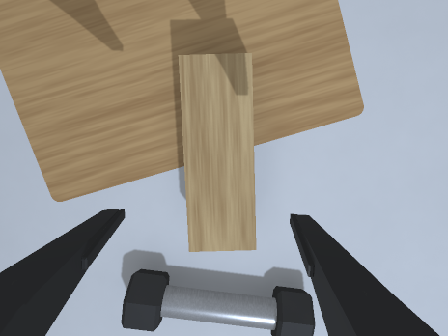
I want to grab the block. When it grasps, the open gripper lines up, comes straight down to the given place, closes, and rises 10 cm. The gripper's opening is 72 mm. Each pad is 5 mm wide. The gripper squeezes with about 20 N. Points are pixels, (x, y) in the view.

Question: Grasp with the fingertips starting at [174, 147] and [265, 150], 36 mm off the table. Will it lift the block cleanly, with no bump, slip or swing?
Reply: Yes.
